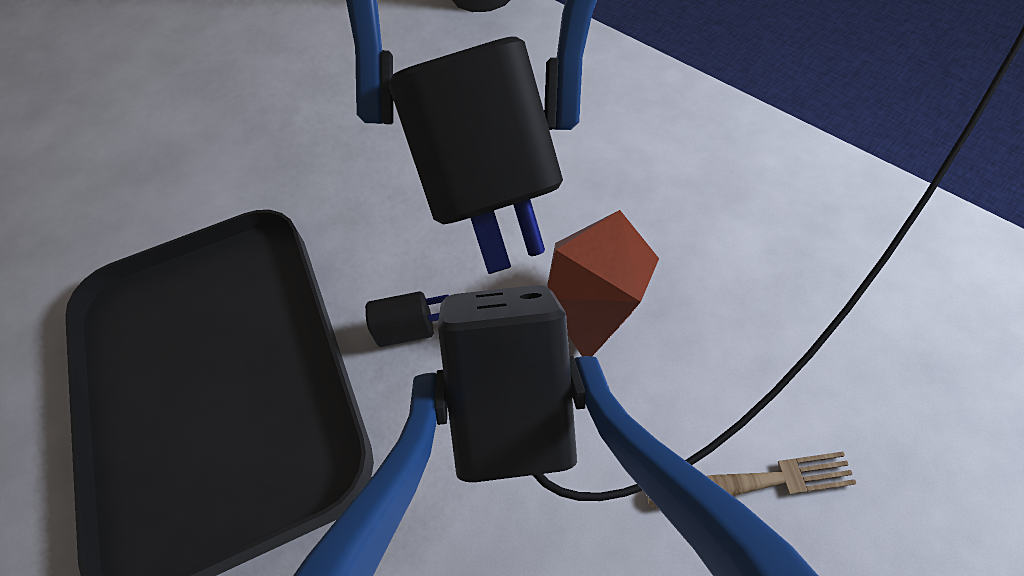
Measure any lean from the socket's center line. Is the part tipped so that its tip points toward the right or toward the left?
Its tip points toward the right.
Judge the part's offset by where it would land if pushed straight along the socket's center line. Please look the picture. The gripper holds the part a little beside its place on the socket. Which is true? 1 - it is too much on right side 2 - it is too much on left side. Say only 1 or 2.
1
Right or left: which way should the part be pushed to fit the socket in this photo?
It should be pushed to the left.
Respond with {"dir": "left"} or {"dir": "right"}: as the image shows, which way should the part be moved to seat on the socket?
{"dir": "left"}
